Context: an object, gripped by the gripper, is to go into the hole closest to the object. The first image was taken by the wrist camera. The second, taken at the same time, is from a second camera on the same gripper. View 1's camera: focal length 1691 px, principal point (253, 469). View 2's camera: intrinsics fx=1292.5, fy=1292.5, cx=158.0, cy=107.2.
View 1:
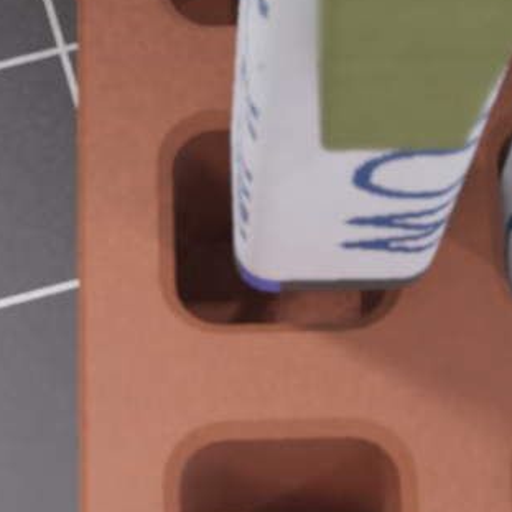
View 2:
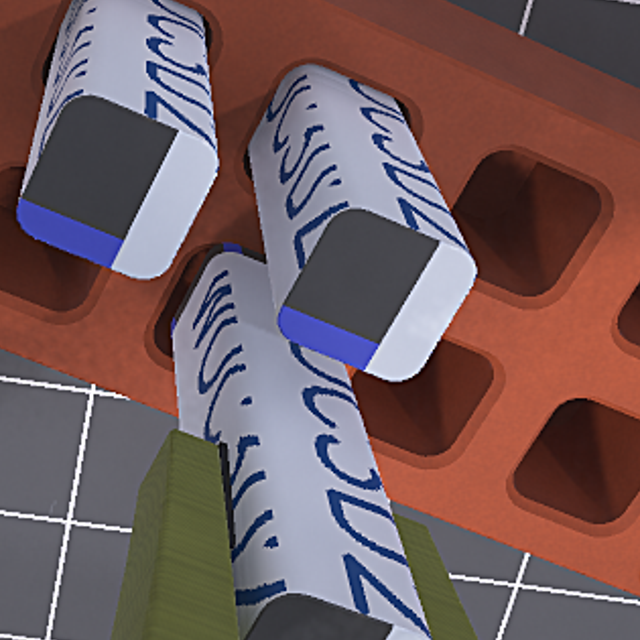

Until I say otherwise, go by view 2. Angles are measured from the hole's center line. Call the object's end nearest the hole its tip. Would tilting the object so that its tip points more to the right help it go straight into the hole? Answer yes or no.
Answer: yes

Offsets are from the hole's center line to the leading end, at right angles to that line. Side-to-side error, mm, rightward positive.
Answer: 2.1 mm

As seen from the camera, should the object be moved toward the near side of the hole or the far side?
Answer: far

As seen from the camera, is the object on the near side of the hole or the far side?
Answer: near
